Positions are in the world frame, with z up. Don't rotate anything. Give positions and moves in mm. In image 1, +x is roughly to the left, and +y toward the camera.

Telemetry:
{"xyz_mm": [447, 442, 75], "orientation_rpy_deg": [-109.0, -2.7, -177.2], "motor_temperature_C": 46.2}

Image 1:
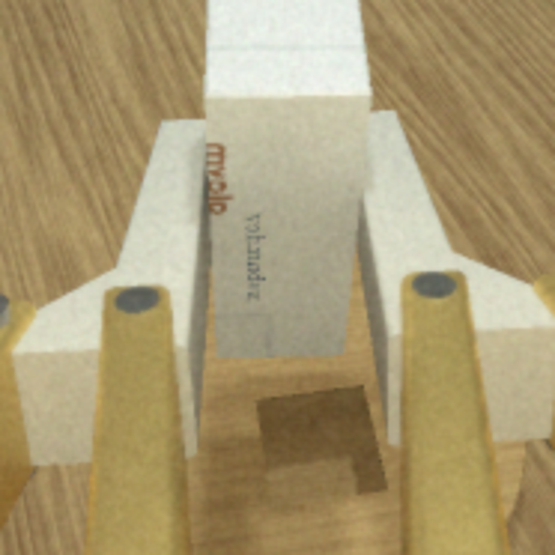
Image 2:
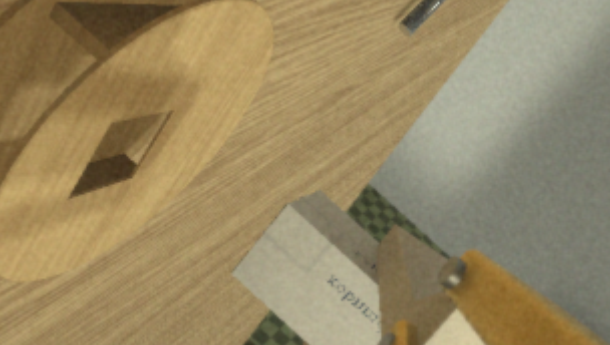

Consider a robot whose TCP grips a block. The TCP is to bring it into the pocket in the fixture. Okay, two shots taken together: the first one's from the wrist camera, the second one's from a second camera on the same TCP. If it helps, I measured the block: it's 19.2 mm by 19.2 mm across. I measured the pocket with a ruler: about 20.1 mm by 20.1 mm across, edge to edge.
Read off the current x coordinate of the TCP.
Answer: 447 mm
